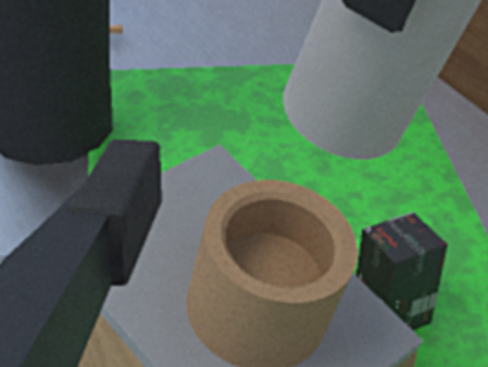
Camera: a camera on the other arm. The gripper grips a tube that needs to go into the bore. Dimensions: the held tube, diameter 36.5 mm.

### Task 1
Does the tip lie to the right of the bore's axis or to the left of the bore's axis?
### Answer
right
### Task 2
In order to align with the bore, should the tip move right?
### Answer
no
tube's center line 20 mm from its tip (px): (368, 61)
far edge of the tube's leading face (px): (356, 74)
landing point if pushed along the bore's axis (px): (289, 259)
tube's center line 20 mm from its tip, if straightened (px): (362, 59)
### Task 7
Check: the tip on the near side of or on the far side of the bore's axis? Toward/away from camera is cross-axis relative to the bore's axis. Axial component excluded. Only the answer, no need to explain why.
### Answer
near side
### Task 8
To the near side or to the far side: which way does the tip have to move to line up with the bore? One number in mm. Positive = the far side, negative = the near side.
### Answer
8.3
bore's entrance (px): (281, 237)
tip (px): (343, 111)
